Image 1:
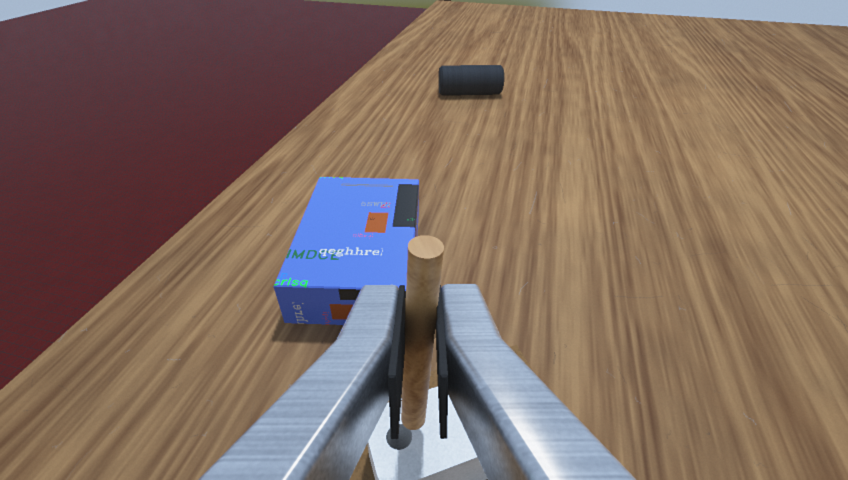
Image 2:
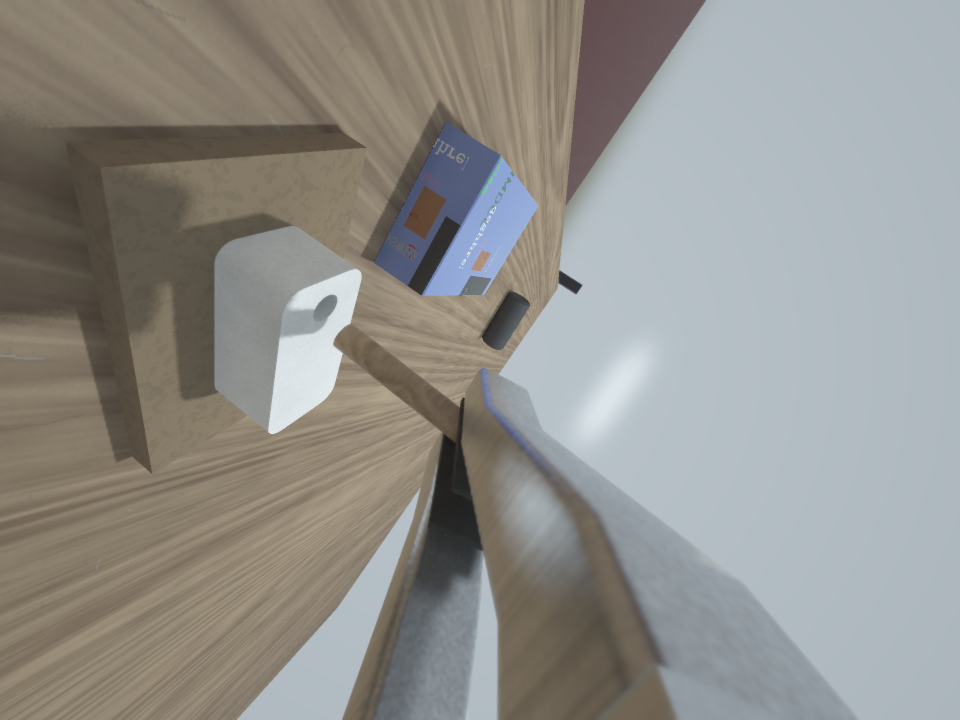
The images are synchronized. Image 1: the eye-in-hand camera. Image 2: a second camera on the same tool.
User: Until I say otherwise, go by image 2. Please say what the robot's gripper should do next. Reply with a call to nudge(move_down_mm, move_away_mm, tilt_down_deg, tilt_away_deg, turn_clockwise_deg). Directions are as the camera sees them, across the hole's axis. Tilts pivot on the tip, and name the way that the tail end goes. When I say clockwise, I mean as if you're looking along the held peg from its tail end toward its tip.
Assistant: nudge(-2.8, -4.1, -2, -2, 0)
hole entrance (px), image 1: [399, 436]
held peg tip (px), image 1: [413, 418]
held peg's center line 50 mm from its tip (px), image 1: [421, 302]
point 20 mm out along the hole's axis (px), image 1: [397, 401]
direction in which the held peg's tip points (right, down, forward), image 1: [-0.05, 0.78, 0.62]
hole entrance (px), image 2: [325, 308]
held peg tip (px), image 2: [344, 335]
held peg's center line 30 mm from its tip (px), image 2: [436, 408]
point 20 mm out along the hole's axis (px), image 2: [388, 354]
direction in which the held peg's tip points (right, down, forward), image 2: [-0.79, -0.60, 0.12]
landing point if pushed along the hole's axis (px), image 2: [325, 321]
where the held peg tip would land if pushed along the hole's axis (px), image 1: [413, 428]
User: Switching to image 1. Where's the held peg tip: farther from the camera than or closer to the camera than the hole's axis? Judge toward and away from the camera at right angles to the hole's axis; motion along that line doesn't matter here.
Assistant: farther
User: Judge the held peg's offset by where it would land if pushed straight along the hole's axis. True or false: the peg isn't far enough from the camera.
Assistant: False
